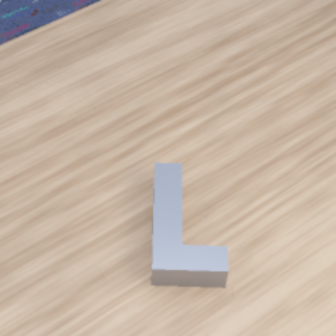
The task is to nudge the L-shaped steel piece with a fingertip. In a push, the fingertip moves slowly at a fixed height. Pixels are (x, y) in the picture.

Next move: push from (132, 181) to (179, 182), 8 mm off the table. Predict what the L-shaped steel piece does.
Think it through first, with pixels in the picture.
In the picture, it goes mostly right.
The center of mass is at (176, 232).
The push's line passes above the center of mass.
Pushing right, above the center of mass, turns it clockwise.
Answer: It slides, and turns clockwise by about 30° (seen from above).
